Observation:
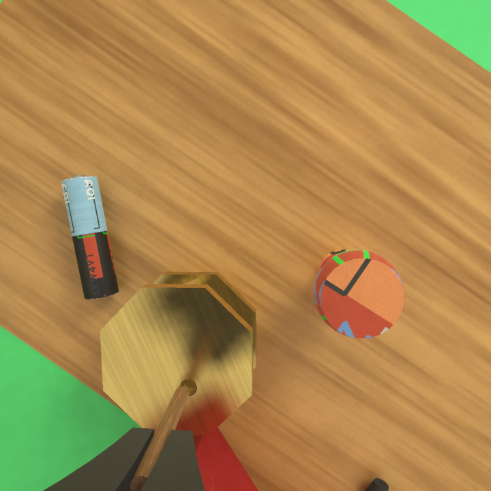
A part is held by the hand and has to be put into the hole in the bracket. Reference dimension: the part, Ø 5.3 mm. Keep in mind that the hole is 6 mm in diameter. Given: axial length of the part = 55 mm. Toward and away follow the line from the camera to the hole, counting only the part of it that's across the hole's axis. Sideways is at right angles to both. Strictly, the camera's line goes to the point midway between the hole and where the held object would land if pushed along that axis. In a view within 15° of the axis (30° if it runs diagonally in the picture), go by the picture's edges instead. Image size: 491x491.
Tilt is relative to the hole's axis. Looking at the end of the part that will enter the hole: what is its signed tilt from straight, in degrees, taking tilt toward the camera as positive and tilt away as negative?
-4°
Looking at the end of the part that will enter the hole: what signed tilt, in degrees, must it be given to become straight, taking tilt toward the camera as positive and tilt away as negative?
4°
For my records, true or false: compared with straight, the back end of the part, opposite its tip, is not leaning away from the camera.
True
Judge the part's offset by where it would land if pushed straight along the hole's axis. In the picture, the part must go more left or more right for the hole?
More right
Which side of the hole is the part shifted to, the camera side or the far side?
The far side, 2.9 mm.
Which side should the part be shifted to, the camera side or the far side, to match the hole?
The camera side, 2.9 mm.
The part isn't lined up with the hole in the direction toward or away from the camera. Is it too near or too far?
Too far
